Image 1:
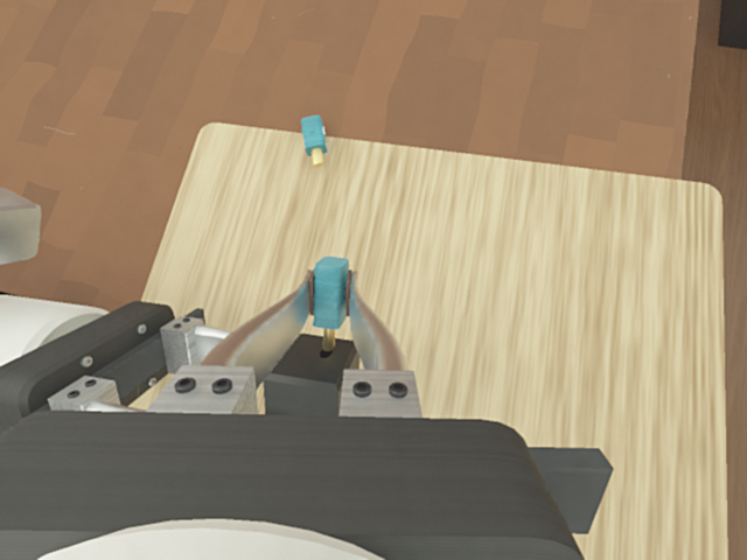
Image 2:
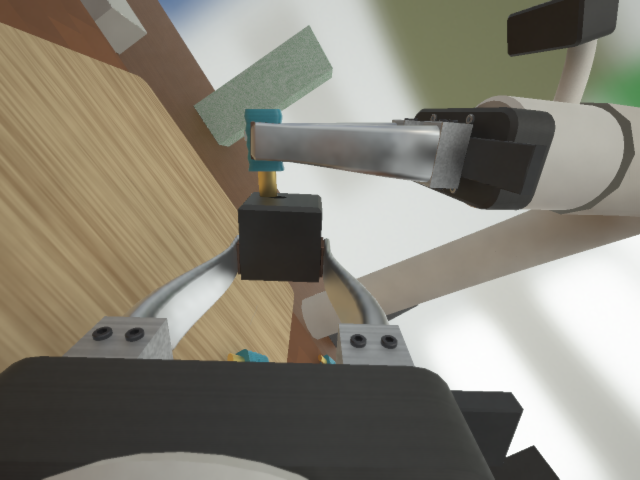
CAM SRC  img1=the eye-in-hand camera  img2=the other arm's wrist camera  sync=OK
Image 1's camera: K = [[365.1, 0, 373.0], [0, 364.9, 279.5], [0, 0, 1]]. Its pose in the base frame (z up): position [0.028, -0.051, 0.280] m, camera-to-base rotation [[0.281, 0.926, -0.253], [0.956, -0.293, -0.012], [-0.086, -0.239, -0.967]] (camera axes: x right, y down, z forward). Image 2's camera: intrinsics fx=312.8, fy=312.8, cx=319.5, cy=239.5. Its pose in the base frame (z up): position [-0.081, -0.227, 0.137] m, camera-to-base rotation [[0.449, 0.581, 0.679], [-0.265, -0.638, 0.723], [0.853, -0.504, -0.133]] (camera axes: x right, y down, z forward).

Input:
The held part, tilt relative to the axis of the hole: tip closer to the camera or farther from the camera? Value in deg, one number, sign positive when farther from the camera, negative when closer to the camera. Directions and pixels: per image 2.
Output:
-1

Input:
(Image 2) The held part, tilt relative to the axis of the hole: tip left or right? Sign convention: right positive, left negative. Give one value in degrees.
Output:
3

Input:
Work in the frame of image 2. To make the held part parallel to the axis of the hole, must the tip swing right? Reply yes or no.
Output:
no

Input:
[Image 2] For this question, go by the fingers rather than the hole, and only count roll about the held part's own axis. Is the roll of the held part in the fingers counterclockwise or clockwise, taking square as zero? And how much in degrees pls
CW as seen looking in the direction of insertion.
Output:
11° clockwise
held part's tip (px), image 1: (328, 346)
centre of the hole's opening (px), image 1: (326, 352)
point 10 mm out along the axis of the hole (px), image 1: (326, 334)
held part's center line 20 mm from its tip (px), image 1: (330, 308)
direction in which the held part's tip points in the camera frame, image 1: [-0.08, 0.95, 0.31]
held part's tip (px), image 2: (268, 196)
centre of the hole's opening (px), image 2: (277, 197)
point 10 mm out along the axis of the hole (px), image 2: (277, 178)
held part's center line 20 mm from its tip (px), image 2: (266, 157)
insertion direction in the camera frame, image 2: [-0.05, 0.93, 0.35]
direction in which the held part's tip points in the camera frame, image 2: [0.00, 0.94, 0.34]
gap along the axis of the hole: 0.4 mm
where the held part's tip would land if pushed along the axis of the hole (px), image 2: (268, 196)
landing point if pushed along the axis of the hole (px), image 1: (328, 347)

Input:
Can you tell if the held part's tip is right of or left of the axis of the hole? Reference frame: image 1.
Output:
right

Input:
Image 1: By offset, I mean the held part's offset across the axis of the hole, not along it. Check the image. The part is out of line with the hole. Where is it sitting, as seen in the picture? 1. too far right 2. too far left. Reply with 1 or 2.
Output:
1
